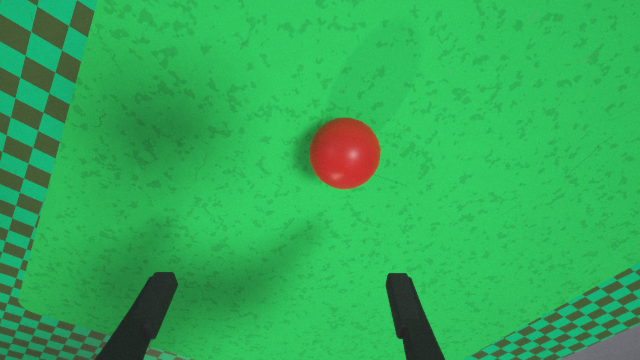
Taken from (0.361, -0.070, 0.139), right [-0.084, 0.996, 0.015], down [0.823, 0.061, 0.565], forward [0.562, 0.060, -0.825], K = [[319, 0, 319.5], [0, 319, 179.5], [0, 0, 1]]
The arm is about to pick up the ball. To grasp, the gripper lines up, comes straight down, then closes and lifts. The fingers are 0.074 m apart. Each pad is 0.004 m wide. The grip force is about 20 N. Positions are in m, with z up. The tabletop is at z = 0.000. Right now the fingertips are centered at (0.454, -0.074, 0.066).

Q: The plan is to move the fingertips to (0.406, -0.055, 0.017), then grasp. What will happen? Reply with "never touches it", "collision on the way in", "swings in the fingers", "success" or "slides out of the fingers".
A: never touches it

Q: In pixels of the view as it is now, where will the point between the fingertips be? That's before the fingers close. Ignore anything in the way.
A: (342, 101)

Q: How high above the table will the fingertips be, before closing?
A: 0.017 m

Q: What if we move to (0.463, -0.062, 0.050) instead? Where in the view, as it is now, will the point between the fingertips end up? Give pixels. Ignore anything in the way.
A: (316, 262)

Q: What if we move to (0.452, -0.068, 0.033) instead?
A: (302, 214)
